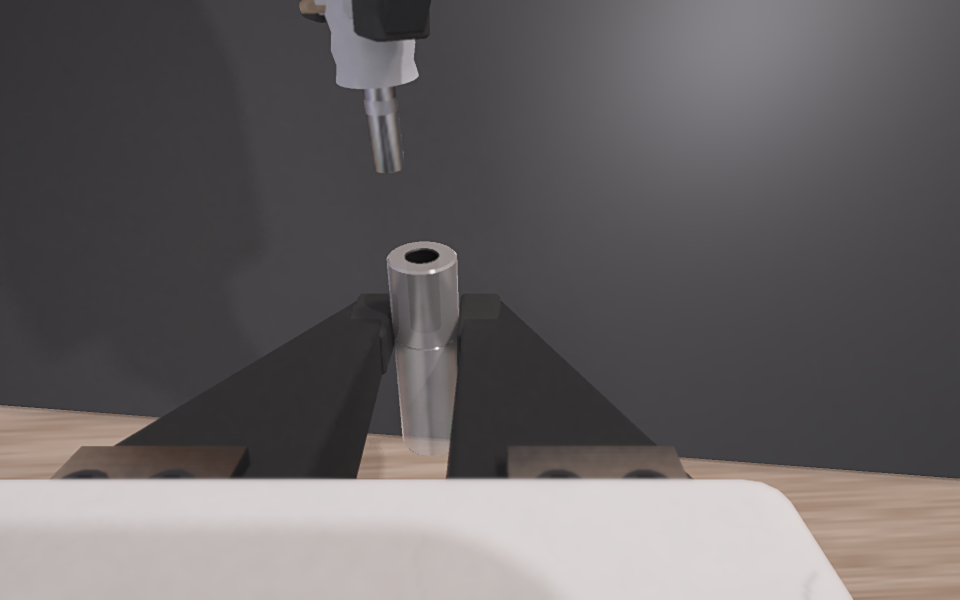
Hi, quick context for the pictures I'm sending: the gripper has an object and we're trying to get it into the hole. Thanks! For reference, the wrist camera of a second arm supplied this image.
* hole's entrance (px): (421, 255)
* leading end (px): (389, 167)
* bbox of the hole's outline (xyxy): [405, 248, 438, 263]
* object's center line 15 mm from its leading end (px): (376, 72)
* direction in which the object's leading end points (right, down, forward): [0.05, 0.85, 0.53]
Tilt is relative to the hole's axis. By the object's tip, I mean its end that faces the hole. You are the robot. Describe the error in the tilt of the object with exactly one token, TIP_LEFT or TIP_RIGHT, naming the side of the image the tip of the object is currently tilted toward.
TIP_RIGHT
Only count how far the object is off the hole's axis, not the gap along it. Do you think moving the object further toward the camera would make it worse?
No
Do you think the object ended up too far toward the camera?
No
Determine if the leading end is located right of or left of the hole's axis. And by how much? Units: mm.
left, 4.3 mm
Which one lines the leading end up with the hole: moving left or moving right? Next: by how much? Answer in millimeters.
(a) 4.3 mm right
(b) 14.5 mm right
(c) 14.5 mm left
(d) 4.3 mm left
a
